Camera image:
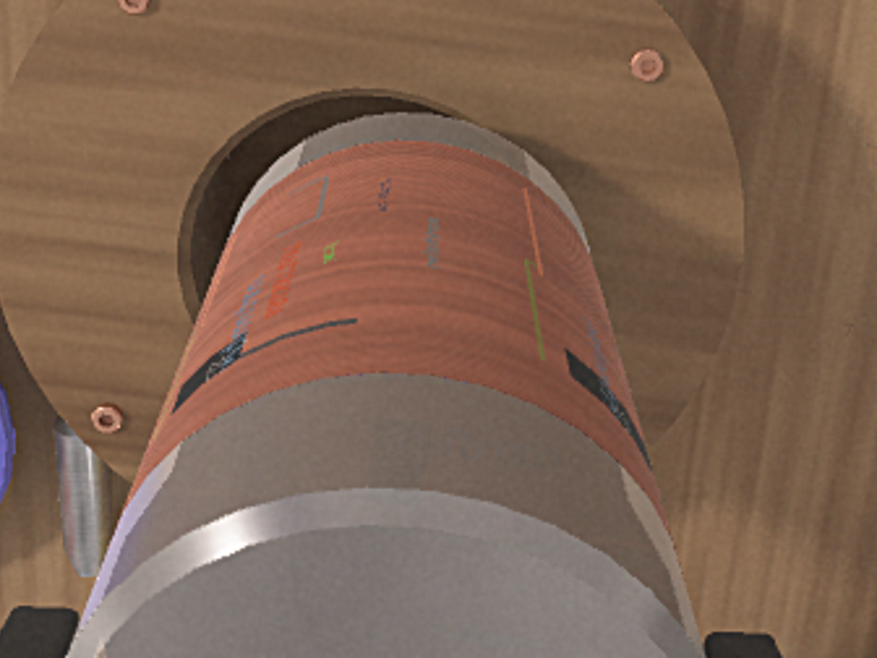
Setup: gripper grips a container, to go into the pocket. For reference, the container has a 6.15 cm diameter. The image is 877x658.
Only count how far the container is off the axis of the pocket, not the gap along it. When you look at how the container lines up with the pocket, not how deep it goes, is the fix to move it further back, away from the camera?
Yes
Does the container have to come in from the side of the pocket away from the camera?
No
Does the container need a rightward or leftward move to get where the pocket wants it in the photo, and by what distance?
Leftward, 7.4 mm
